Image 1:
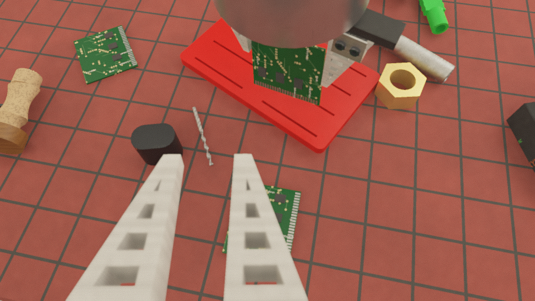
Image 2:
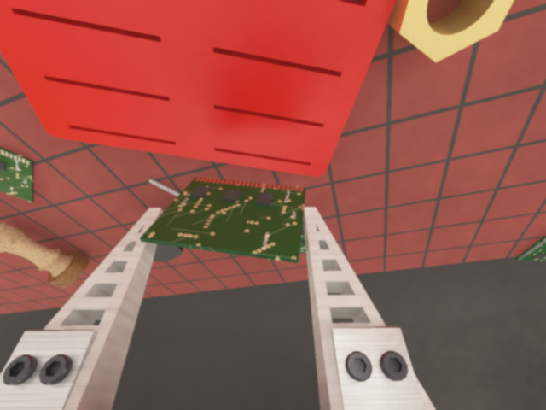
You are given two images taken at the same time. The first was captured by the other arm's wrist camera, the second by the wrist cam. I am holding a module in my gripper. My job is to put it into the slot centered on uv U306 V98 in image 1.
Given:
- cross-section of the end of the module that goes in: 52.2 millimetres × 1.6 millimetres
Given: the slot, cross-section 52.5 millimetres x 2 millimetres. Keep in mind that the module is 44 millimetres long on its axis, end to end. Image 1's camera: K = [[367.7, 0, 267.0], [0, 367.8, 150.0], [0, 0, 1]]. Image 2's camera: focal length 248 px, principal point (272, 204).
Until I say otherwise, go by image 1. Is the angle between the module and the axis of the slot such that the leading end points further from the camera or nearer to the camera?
Nearer
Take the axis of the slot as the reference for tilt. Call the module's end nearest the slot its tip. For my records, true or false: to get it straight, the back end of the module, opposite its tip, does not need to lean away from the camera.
True
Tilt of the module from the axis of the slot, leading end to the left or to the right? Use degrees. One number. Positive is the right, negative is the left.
2
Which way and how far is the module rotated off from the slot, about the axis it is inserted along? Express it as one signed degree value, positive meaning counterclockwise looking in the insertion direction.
+9°
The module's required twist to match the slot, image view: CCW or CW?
CW
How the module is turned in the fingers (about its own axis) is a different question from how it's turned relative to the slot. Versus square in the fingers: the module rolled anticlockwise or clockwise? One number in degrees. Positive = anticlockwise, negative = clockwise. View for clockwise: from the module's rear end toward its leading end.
-1
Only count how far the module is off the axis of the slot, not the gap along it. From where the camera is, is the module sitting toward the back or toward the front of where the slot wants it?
front
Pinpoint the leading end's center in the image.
(285, 94)
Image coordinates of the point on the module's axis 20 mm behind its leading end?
(286, 70)
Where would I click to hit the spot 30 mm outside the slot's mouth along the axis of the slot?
(309, 73)
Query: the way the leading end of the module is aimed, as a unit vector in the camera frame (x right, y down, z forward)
[0.02, 0.67, 0.75]
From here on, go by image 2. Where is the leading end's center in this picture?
(249, 183)
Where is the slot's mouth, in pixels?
(269, 116)
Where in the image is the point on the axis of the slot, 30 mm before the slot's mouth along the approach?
(266, 154)
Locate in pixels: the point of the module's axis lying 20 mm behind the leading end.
(237, 207)
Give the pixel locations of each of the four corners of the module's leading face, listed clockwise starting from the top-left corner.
(197, 176), (304, 187), (304, 190), (197, 179)
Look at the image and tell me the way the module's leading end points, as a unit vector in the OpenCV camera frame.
[0.16, -0.55, 0.82]
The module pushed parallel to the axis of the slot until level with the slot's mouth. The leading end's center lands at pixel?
(254, 152)
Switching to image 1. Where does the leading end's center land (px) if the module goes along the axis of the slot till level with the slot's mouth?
(284, 112)
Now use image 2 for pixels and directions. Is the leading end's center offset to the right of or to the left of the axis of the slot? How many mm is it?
5.7 mm left
